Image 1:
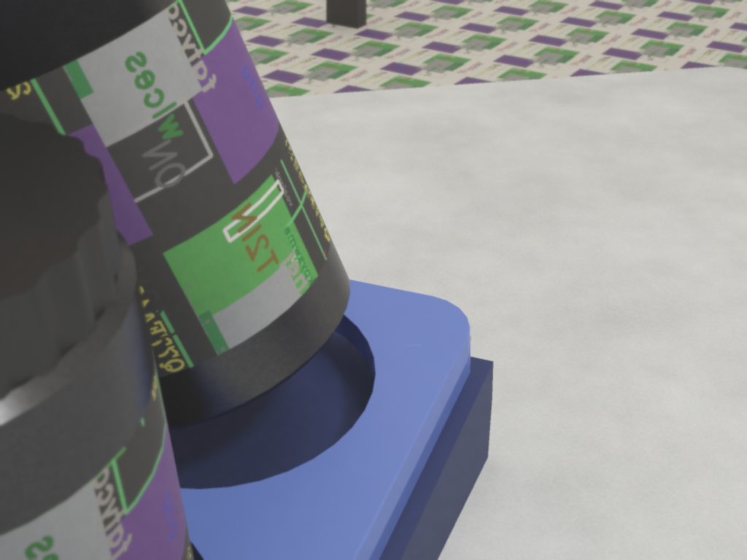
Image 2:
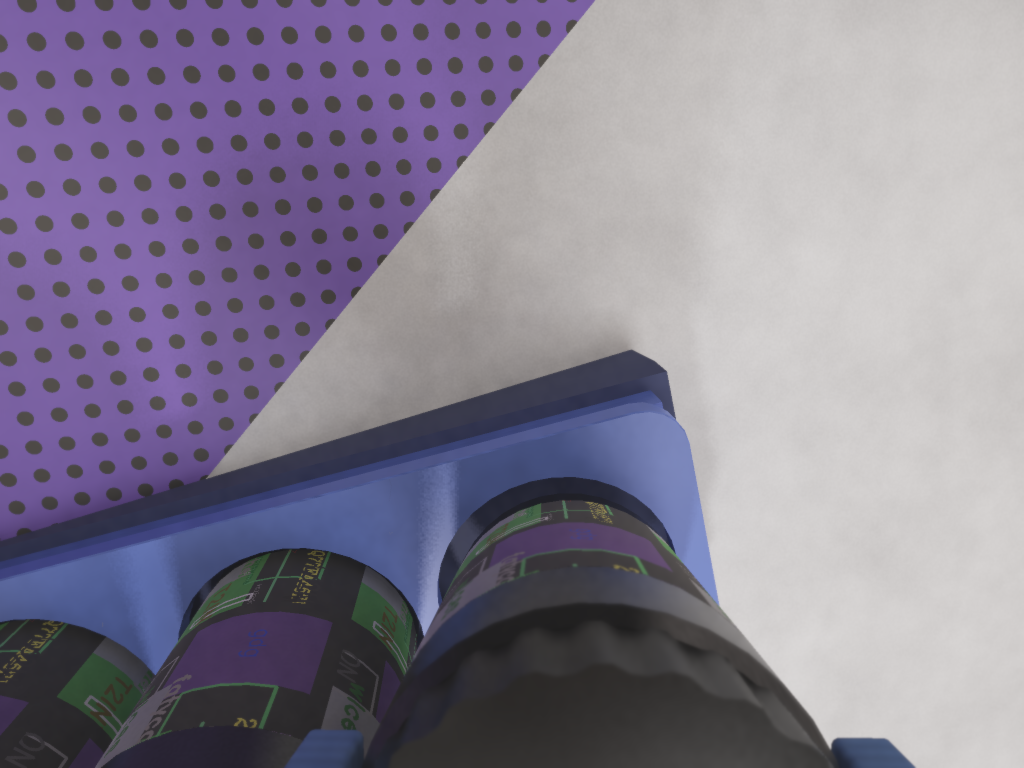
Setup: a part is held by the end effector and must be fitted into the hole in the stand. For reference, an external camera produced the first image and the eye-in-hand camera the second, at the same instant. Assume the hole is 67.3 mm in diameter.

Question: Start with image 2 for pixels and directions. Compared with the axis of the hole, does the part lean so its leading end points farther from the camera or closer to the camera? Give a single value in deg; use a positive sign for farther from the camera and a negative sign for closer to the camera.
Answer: 19
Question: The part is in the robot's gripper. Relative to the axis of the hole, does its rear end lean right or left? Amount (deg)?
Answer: left, 3 degrees
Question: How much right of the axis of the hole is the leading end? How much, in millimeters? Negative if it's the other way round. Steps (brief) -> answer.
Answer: Leading end at (569, 609), hole at (559, 588)
Gap along the axis ≈ 9.4 mm
Pushed straight in, it lands at (564, 588)
Its miss has a component of 4.7 px right
Scale that way ≈ 3.62 px/mm
Offset = 4.7 / 3.62 = 1.3 mm
Final answer: 1.3
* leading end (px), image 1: (220, 339)
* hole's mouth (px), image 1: (222, 376)
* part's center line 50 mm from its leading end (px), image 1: (114, 138)
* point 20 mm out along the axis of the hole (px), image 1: (211, 303)
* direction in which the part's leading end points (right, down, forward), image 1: [0.35, 0.80, 0.48]
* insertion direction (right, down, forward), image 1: [0.04, 0.81, 0.58]
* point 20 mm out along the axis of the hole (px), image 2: (570, 636)
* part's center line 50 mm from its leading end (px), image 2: (580, 700)
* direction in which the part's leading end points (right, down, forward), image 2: [0.05, 0.02, 1.00]
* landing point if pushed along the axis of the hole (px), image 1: (225, 372)
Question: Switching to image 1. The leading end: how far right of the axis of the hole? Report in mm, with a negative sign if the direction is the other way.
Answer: 0.9
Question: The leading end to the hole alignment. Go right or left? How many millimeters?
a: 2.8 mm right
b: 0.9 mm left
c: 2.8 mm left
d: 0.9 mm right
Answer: b
